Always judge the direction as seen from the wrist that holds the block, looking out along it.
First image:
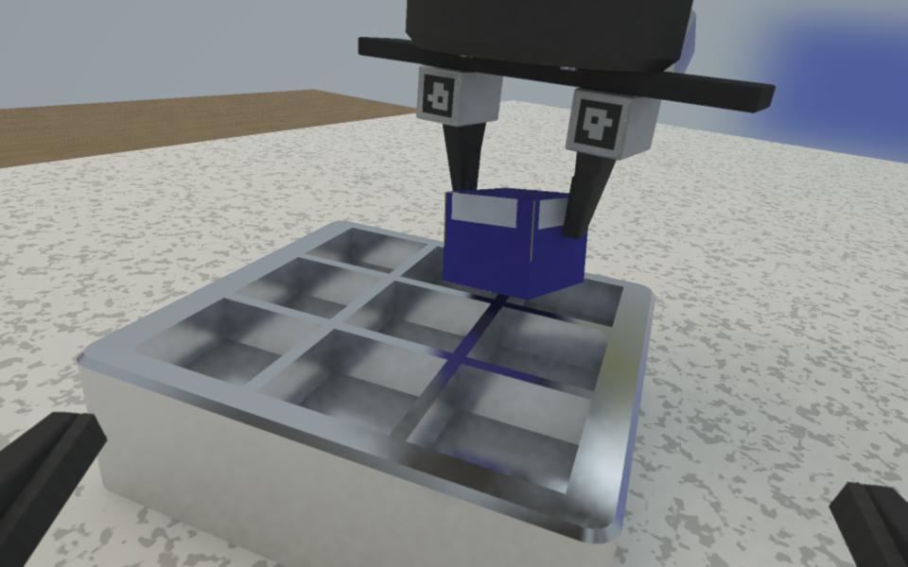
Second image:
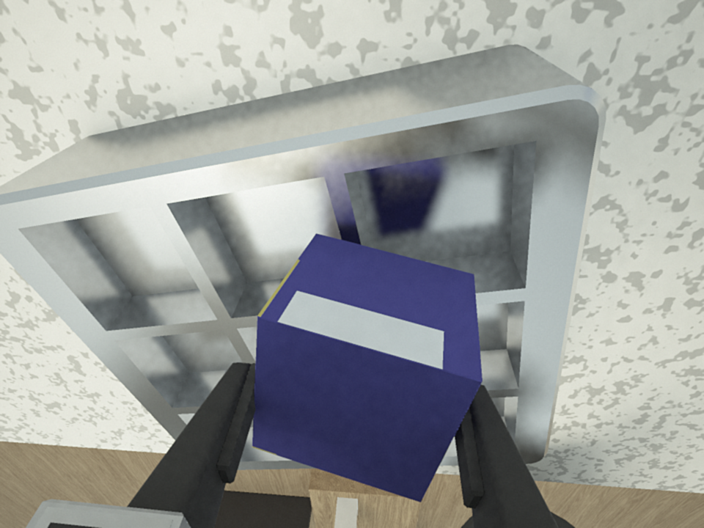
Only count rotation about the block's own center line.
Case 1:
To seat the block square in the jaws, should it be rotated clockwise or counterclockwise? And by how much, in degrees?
7° counterclockwise
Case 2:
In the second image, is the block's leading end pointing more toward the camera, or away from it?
Away
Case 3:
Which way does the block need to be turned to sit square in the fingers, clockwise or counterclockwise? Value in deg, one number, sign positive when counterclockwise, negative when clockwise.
7
